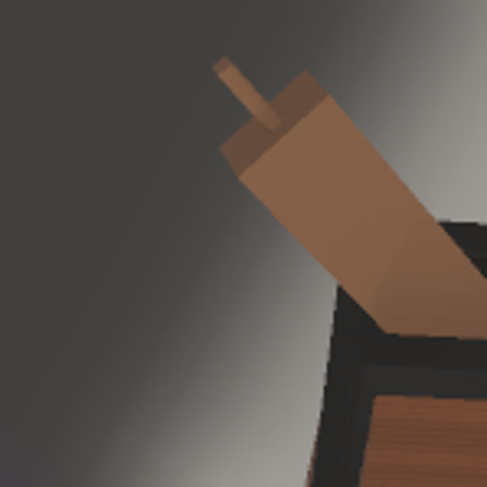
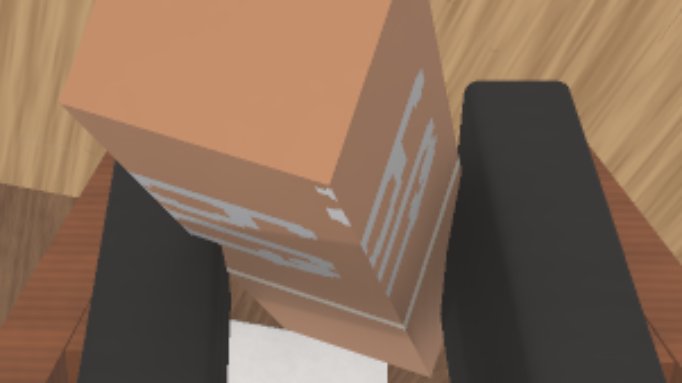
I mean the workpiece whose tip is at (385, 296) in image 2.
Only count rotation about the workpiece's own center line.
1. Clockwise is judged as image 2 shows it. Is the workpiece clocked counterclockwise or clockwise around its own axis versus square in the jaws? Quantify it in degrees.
Clockwise, 18 deg
